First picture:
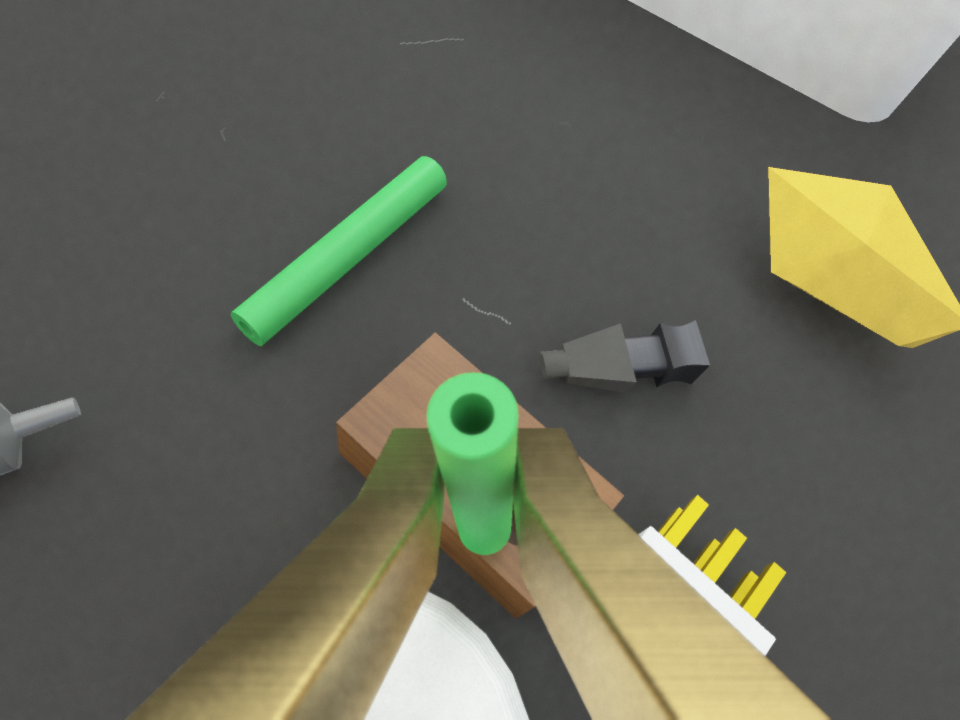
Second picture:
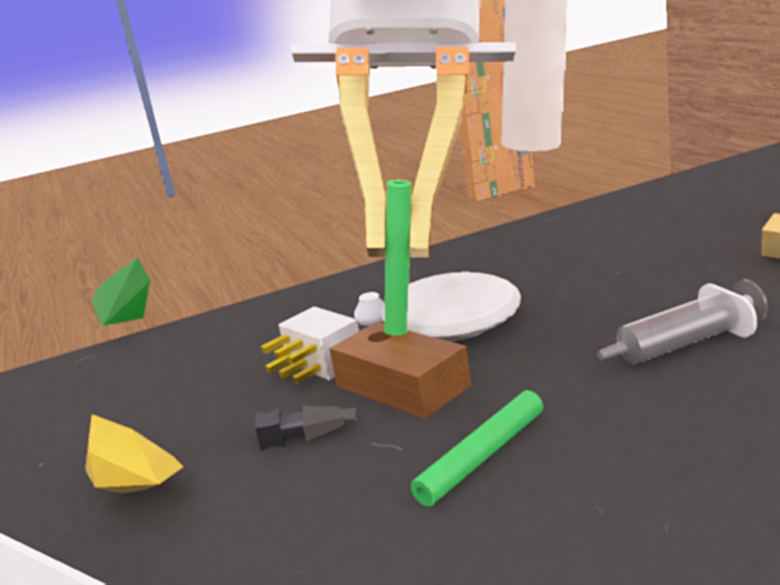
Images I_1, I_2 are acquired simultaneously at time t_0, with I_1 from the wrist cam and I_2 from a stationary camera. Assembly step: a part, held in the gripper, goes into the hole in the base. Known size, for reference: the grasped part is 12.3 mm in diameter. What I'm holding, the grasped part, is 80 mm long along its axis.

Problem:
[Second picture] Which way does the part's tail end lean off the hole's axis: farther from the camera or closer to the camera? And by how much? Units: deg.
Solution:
Farther, 1.2°
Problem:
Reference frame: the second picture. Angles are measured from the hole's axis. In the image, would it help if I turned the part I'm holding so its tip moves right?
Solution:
Yes
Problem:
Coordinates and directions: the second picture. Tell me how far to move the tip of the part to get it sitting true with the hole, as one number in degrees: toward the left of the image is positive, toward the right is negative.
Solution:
-10.0°
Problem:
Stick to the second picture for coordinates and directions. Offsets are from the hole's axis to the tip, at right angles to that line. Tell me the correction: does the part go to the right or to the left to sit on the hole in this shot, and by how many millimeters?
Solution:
To the left, 9.0 millimeters
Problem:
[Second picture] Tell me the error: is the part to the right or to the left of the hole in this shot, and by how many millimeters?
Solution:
To the right, 9.0 millimeters
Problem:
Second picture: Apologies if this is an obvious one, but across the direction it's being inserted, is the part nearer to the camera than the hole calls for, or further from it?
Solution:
further
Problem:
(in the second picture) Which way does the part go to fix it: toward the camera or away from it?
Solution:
Toward the camera, 1.5 mm.
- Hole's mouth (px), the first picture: (520, 519)
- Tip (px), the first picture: (484, 528)
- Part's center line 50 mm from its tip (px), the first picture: (478, 472)
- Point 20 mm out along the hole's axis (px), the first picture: (538, 496)
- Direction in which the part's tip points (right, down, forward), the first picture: [0.03, 0.40, 0.92]
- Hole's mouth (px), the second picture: (379, 336)
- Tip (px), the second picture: (395, 330)
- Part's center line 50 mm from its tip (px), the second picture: (397, 239)
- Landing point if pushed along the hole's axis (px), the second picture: (396, 332)
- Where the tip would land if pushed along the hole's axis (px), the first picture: (484, 529)
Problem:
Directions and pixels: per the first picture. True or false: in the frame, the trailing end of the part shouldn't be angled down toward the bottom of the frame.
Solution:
True
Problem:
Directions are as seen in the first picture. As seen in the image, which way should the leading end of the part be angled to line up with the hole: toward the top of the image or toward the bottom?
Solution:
bottom
